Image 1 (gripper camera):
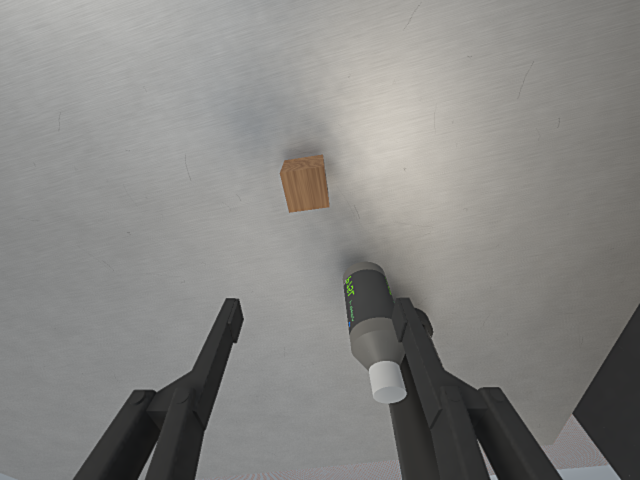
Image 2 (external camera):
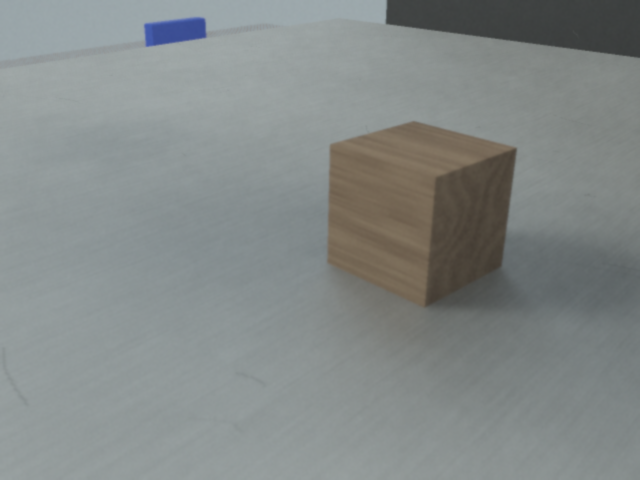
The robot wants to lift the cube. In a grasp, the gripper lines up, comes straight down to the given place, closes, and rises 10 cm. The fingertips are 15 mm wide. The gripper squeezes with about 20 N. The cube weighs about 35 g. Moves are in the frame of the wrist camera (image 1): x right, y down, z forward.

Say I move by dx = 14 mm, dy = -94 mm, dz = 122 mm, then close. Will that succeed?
No.

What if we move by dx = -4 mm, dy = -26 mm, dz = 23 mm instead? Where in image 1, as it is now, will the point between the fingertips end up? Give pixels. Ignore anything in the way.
[312, 255]

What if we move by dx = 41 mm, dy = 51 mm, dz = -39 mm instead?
[430, 476]
